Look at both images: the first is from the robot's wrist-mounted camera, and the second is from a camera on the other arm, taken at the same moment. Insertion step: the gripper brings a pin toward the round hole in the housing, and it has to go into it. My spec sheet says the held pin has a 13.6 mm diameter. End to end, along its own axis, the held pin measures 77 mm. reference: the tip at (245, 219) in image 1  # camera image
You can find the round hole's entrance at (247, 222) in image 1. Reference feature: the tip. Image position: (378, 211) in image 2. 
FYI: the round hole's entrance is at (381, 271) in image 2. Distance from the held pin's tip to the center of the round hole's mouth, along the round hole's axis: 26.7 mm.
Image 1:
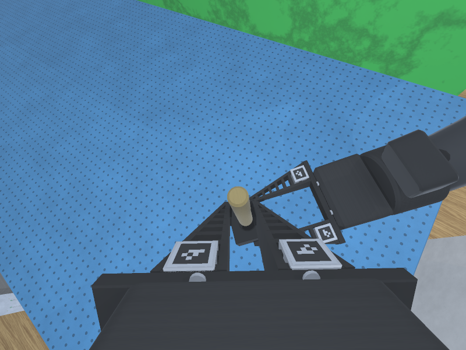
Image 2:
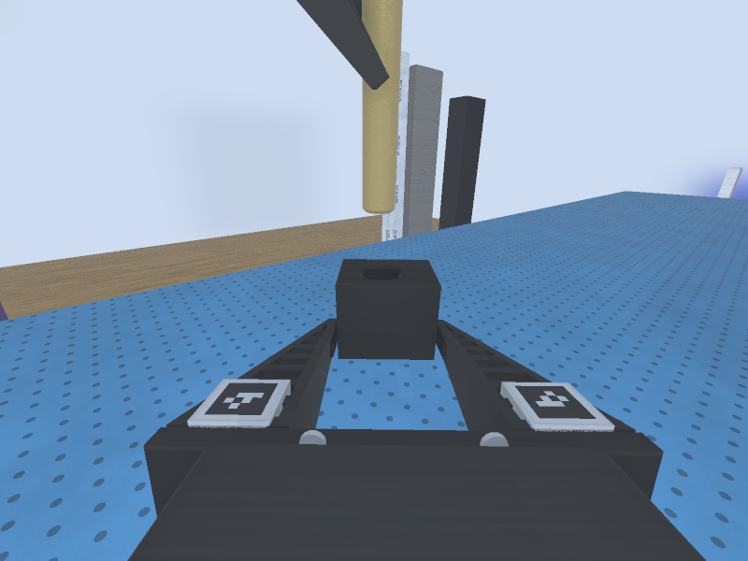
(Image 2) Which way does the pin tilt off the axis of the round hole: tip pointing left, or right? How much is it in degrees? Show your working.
Tip at (378, 211)
50 mm back along its center line: (381, 70)
If it were straight, that would be at (380, 70)
The difference has a component of 0.3 px right
At about 2.81 px/mm, that's 0.3 / 2.81 = 0.1 mm
Its rear end leans asin(0.1 / 50) = 0° that way
Answer: 0 deg

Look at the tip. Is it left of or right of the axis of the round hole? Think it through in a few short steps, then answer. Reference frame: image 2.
Tip at (378, 211), round hole at (381, 271)
Gap along the axis ≈ 26.7 mm
Pushed straight in, it lands at (377, 271)
Its miss has a component of 3.3 px left
Scale that way ≈ 2.23 px/mm
Offset = 3.3 / 2.23 = 1.5 mm
Answer: Left
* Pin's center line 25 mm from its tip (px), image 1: (243, 213)
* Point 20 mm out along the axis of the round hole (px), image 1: (246, 218)
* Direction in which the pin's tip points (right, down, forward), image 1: [0.12, 0.39, 0.91]
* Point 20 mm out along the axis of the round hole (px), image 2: (381, 227)
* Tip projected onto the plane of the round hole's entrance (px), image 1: (247, 223)
